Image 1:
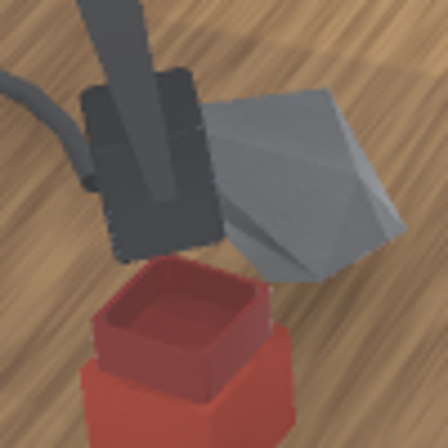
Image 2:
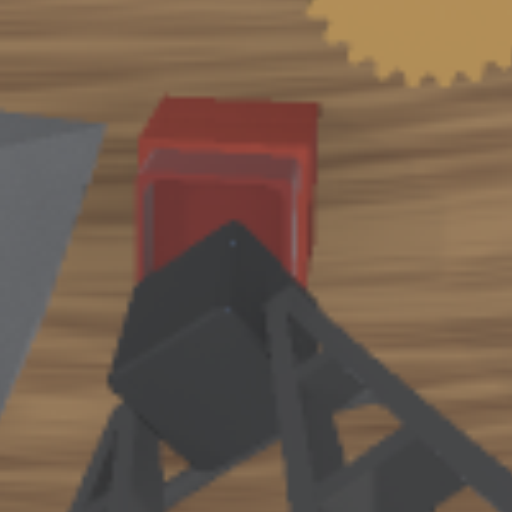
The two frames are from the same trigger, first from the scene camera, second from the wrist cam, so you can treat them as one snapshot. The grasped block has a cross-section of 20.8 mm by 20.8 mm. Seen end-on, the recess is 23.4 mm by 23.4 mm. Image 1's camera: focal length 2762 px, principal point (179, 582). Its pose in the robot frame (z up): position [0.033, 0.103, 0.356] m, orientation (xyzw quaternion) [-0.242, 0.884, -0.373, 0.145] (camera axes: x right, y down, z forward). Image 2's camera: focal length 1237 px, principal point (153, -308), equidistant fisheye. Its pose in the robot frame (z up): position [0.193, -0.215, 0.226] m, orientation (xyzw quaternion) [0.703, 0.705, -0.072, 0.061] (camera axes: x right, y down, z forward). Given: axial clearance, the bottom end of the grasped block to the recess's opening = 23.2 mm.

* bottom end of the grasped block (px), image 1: (164, 222)
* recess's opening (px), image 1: (180, 303)
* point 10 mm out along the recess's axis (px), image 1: (176, 261)
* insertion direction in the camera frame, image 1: [0.08, 0.73, 0.68]
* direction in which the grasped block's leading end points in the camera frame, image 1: [0.17, 0.71, 0.69]
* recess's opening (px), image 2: (213, 246)
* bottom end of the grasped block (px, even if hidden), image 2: (226, 298)
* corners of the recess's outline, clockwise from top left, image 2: (143, 177), (285, 186), (281, 311), (143, 301)
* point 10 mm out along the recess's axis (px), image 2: (203, 271)
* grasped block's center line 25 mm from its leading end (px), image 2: (213, 393)
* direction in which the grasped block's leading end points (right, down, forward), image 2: [0.12, -0.05, 0.99]
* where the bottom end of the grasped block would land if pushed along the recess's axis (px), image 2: (245, 237)
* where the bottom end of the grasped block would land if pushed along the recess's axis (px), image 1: (174, 322)
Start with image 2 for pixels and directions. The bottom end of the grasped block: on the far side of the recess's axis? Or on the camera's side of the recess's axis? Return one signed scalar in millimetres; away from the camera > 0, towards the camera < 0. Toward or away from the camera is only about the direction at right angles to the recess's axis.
-3.4
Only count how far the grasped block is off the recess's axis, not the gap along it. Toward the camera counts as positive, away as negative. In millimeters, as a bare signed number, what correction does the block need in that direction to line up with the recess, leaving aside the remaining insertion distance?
-3.4
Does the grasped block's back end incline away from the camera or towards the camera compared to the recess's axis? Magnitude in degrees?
away, 3 degrees
